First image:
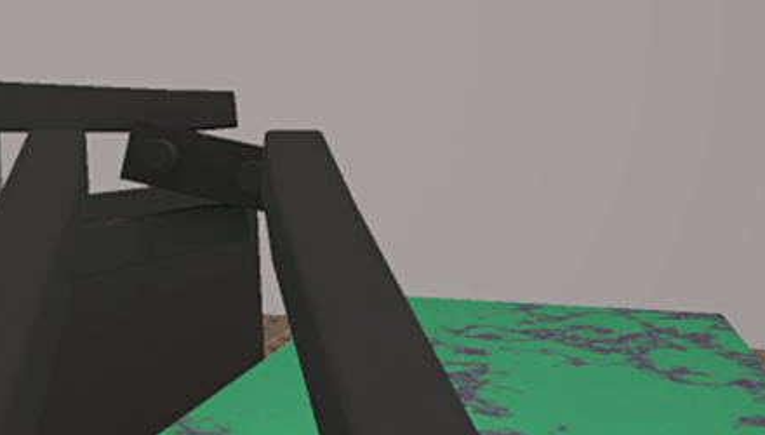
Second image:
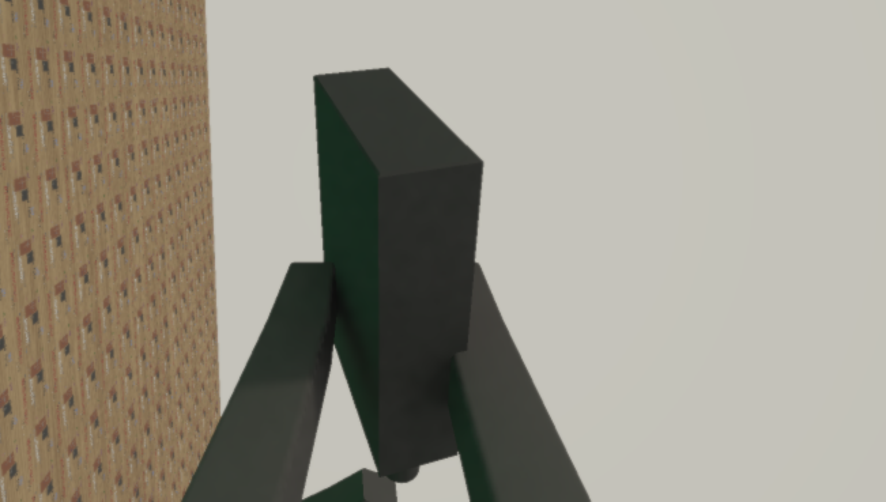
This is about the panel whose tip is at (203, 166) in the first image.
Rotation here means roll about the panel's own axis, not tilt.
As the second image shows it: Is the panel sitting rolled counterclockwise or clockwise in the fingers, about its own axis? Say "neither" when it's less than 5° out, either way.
counterclockwise

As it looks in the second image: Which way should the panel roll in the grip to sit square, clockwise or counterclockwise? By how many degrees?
clockwise, 17°

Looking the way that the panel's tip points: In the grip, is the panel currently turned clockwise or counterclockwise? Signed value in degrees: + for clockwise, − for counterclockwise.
-17
